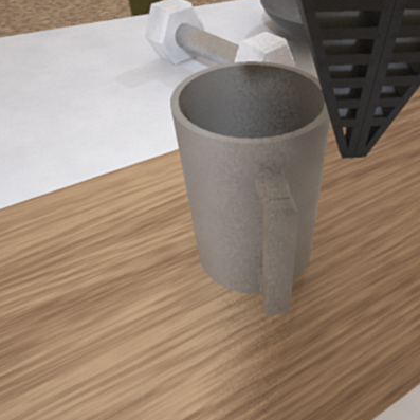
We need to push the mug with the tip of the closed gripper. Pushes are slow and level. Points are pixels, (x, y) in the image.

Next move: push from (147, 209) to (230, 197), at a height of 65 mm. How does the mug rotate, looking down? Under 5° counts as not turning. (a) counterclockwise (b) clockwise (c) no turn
a
